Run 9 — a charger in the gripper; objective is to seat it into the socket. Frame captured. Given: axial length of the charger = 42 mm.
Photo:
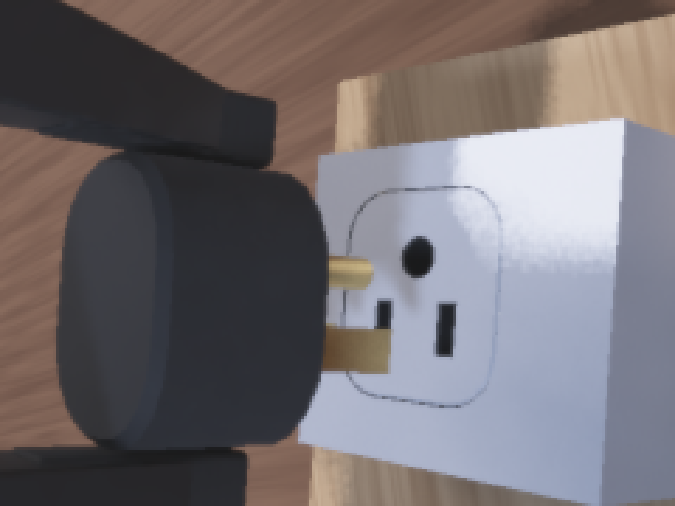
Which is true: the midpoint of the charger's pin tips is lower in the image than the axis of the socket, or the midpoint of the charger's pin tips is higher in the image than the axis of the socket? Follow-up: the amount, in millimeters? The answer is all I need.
3.6 mm lower

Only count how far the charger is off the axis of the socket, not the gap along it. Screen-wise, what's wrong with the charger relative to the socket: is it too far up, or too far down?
It's too far down on the screen.

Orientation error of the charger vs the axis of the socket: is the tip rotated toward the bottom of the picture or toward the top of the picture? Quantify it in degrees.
1° up

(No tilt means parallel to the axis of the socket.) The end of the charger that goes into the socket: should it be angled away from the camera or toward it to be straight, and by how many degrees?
Away from the camera, 7°

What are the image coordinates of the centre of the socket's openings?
x=415, y=294

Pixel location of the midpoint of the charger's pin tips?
x=362, y=313

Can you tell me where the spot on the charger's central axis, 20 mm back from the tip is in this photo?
x=250, y=307

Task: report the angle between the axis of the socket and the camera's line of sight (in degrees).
41

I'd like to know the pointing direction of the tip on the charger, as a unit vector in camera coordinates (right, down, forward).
[0.84, 0.05, 0.53]

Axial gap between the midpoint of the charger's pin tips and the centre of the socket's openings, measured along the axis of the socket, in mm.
12.0 mm

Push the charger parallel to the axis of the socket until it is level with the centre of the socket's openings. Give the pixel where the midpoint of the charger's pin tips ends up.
x=415, y=317

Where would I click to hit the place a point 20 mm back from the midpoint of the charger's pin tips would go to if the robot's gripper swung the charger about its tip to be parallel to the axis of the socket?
x=261, y=304
